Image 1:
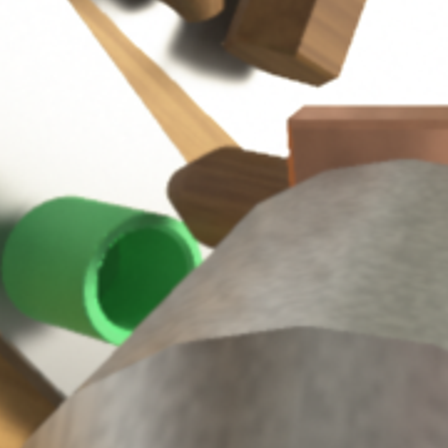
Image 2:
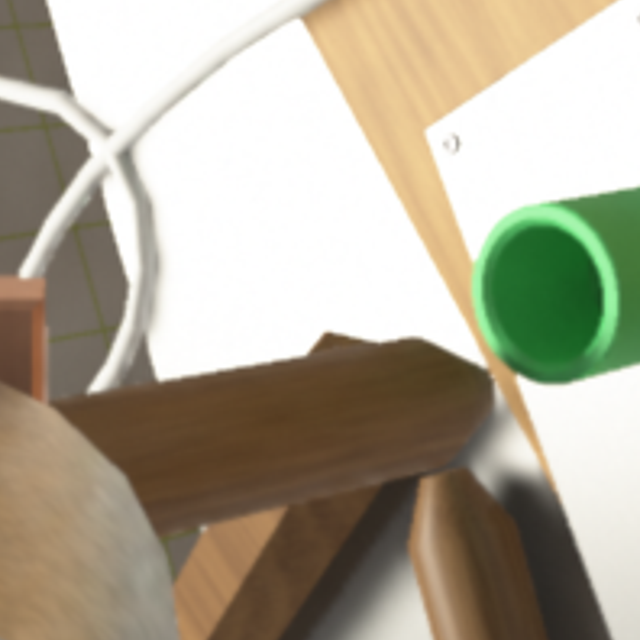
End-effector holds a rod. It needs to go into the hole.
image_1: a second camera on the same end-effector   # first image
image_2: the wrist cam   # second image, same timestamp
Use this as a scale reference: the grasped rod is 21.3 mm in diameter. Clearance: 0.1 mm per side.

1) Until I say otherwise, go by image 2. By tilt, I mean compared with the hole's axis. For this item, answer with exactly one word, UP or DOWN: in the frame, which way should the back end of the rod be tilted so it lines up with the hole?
DOWN
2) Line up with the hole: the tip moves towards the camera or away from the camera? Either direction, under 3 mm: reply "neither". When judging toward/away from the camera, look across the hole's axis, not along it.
Towards
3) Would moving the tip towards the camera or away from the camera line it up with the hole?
Towards
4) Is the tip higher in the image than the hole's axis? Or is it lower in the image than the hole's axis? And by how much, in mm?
Lower, 12 mm
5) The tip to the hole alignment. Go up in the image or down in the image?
Up
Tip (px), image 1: (185, 188)
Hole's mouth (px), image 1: (146, 280)
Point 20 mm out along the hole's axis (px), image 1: (211, 297)
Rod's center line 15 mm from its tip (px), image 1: (233, 199)
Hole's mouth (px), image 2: (541, 295)
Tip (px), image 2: (474, 390)
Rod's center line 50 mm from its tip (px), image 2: (229, 443)
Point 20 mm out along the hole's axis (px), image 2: (447, 316)
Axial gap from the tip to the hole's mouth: 2 mm
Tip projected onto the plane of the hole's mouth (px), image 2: (481, 388)
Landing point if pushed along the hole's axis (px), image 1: (179, 187)
